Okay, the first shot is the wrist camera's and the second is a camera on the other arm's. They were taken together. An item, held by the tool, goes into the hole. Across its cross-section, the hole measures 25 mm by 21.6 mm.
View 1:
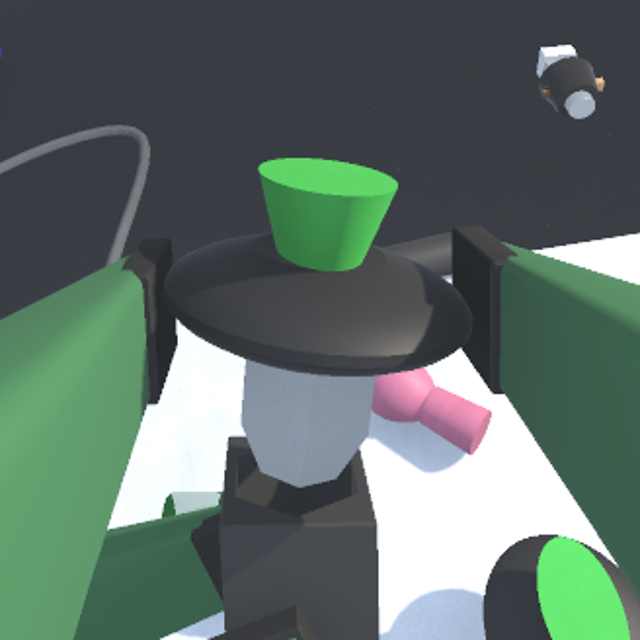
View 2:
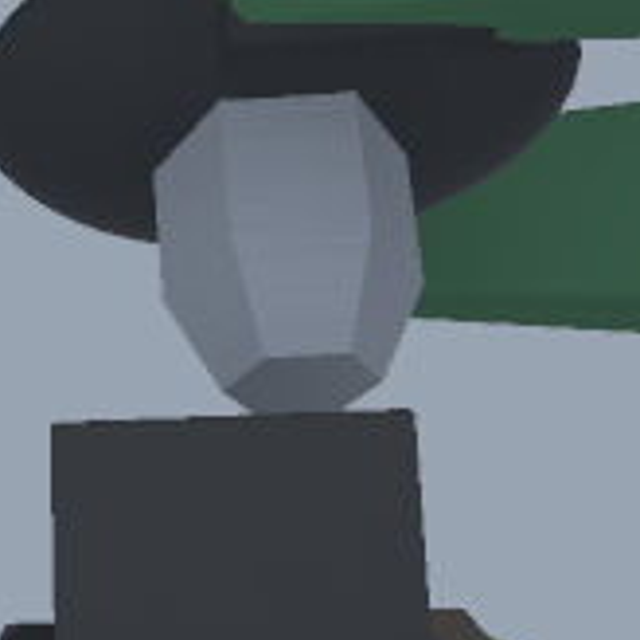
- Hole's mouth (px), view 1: [294, 474]
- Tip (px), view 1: [297, 464]
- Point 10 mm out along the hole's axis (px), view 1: [292, 423]
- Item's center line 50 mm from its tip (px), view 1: [326, 177]
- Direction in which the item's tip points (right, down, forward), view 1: [-0.08, 0.99, 0.15]
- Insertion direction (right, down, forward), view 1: [0.04, 0.98, 0.17]
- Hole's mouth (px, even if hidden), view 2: [225, 457]
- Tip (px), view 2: [302, 386]
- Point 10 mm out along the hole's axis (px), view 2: [220, 349]
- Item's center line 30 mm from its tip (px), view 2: [273, 103]
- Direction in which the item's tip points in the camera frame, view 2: [0.05, 0.94, -0.34]
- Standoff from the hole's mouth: 6.3 mm
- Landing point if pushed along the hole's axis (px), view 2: [306, 455]
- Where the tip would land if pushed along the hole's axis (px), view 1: [298, 497]
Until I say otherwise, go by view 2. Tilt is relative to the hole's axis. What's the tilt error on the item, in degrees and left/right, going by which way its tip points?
2.1° right
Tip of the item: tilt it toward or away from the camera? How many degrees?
Away, 7.2°
